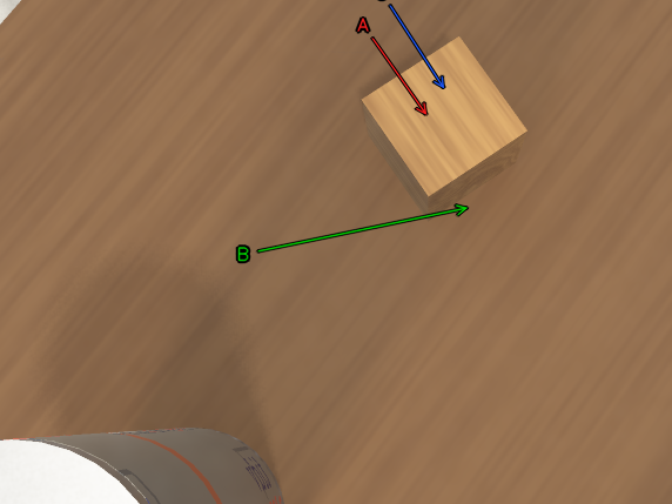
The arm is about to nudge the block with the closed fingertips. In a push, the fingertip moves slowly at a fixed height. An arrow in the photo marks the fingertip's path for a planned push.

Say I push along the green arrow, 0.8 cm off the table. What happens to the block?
It slides, and turns counterclockwise by about 40° (seen from above).
